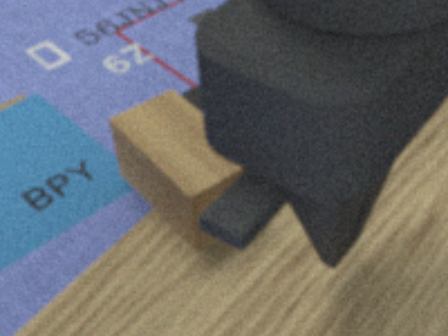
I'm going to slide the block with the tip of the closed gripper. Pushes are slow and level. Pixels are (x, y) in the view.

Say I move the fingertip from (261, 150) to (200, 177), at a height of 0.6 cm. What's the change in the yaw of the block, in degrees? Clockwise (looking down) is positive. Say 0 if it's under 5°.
0
